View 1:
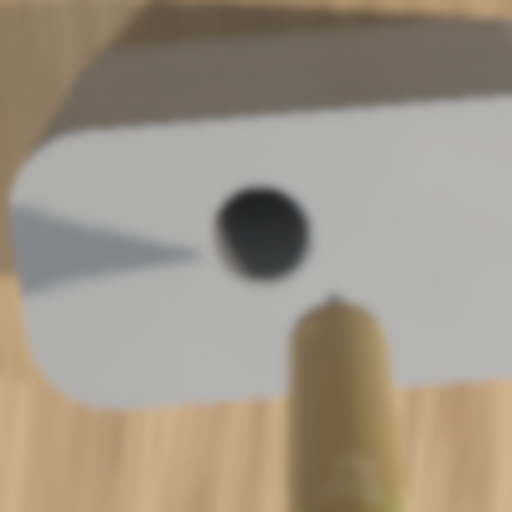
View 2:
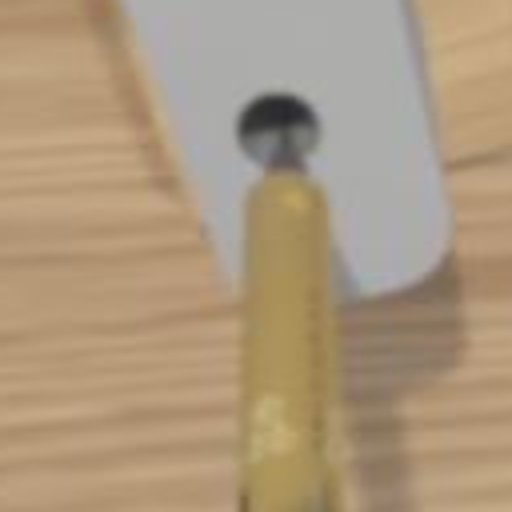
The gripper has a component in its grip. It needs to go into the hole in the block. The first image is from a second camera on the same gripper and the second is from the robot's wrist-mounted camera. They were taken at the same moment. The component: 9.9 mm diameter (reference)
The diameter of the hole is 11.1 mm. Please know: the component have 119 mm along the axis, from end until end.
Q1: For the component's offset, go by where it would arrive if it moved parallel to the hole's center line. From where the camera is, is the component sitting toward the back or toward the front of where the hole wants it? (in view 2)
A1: front
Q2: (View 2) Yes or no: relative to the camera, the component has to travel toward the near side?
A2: No
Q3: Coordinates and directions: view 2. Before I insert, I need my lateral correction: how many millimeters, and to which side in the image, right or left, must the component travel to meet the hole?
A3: 1 mm, left
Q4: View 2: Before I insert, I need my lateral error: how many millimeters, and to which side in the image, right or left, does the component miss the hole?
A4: 1 mm, right
